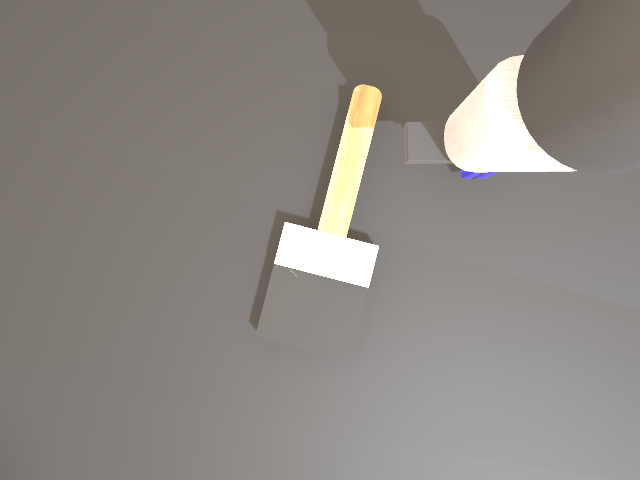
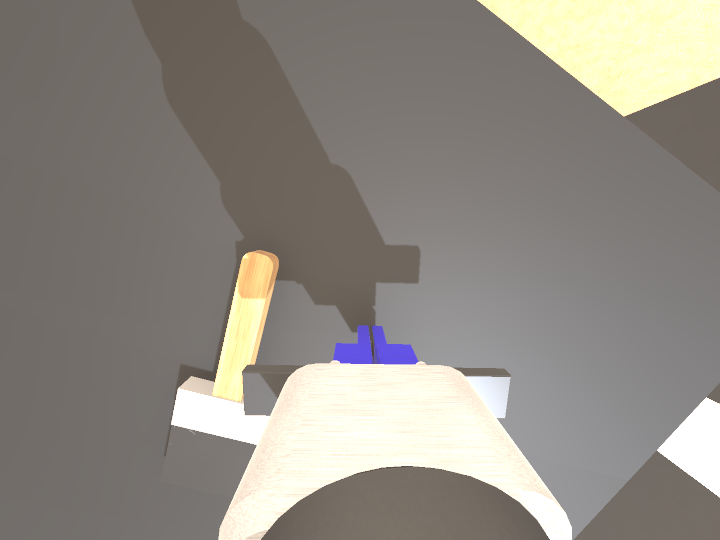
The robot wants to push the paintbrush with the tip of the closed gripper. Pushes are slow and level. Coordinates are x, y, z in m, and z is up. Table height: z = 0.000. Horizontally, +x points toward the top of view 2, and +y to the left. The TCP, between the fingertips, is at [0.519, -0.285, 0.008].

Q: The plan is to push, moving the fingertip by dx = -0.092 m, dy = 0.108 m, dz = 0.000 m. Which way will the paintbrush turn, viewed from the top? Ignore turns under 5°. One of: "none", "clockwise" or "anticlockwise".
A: clockwise

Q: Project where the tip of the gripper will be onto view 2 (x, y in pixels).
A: [208, 465]

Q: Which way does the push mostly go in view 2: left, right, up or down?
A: left

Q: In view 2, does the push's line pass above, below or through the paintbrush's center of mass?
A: Below it
